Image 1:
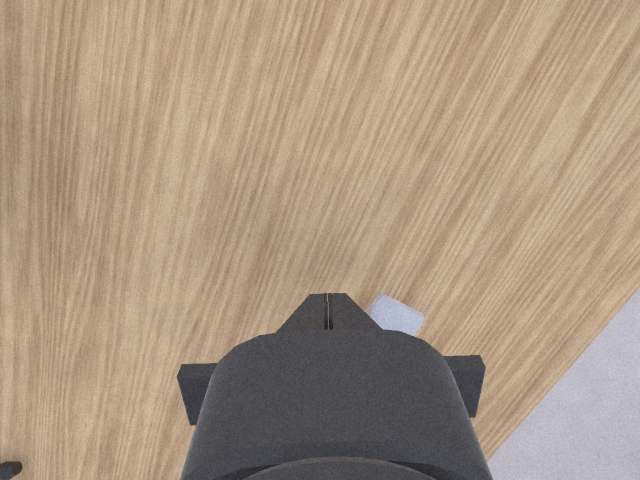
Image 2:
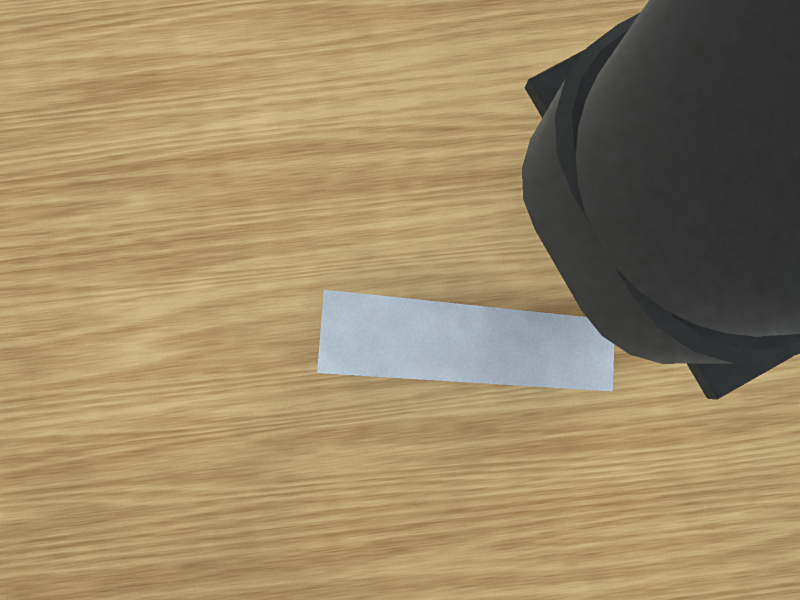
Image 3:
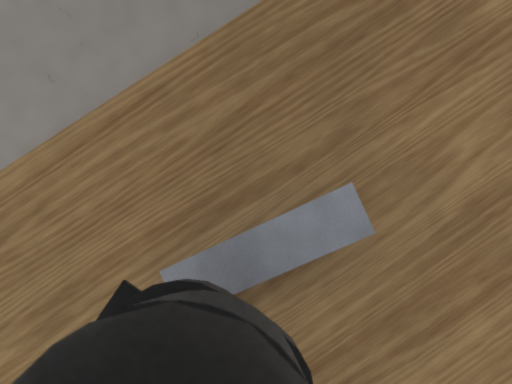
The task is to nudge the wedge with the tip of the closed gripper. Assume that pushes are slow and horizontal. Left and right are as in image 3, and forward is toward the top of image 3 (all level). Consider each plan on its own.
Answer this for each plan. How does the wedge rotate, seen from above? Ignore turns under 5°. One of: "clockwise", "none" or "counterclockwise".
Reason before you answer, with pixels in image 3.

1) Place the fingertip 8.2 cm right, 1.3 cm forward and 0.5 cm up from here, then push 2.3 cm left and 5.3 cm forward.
Center of mass: (287, 241)
Path: (404, 326) to (348, 204)
Looking along the push, its line passes 3.1 cm right of the center of mass.
Pushing on the right turns it counterclockwise.
Answer: counterclockwise

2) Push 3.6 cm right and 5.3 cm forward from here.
Center of mass: (287, 241)
Path: (215, 355) to (295, 233)
Looking along the push, its line passes 0.1 cm right of the center of mass.
The fingertip meets that side 57° from head-on, so it slides along it, and the force ends up left of the center of mass.
That turns it clockwise.
Answer: clockwise

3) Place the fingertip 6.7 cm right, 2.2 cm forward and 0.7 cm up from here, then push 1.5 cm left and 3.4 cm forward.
Center of mass: (287, 241)
Path: (370, 305) to (334, 226)
Looking along the push, its line passes 2.1 cm right of the center of mass.
Pushing on the right turns it counterclockwise.
Answer: counterclockwise

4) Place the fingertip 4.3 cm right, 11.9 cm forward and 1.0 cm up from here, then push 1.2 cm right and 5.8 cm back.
Center of mass: (287, 241)
Path: (313, 83) to (342, 213)
Looking along the push, its line passes 2.5 cm left of the center of mass.
Pushing on the left turns it clockwise.
Answer: clockwise

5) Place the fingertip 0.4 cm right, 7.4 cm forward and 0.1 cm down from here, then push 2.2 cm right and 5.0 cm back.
Center of mass: (287, 241)
Path: (226, 187) to (275, 299)
Looking along the push, its line passes 1.5 cm right of the center of mass.
Pushing on the right turns it counterclockwise.
Answer: counterclockwise

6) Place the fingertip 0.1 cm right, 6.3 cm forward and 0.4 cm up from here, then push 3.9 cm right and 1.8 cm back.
Center of mass: (287, 241)
Path: (219, 210) to (307, 251)
The line of the push goes through the center of mass.
The fingertip meets that side 42° from head-on, so it slides along it, and the force ends up right of the center of mass.
That turns it counterclockwise.
Answer: counterclockwise

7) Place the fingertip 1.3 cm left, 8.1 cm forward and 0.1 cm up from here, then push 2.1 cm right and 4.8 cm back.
Center of mass: (287, 241)
Path: (188, 170) to (234, 278)
Looking along the push, its line passes 2.8 cm right of the center of mass.
Pushing on the right turns it counterclockwise.
Answer: counterclockwise

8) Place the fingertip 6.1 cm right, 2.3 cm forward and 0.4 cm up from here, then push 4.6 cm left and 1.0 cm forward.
Center of mass: (287, 241)
Path: (355, 303) to (249, 279)
Looking along the push, its line passes 2.0 cm left of the center of mass.
Pushing on the left turns it clockwise.
Answer: clockwise
